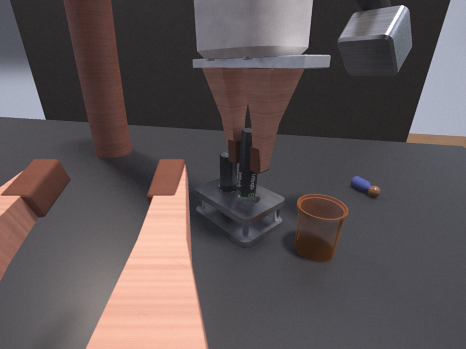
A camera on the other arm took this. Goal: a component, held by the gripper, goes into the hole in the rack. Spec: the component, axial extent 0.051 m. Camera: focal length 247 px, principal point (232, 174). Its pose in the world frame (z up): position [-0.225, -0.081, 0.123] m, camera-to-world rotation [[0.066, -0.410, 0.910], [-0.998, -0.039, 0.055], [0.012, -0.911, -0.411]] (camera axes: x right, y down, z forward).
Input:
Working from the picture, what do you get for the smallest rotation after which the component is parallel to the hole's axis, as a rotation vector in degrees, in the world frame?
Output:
[-2, 0, 0]
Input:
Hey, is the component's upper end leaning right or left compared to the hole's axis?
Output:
right
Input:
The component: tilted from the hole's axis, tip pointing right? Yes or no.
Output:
no
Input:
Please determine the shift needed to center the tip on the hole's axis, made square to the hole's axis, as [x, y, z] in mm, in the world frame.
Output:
[1.8, -2.2, 0.0]
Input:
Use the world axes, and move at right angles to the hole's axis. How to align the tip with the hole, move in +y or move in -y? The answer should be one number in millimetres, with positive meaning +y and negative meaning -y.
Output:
-2.2
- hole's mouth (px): (249, 198)
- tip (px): (246, 193)
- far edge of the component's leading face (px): (246, 189)
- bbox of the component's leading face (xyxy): [237, 189, 255, 197]
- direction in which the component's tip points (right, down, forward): [-0.05, 0.91, 0.41]
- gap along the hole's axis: 5.3 mm
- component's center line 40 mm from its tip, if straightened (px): (248, 143)
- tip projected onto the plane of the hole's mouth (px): (246, 199)
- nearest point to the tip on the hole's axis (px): (249, 192)
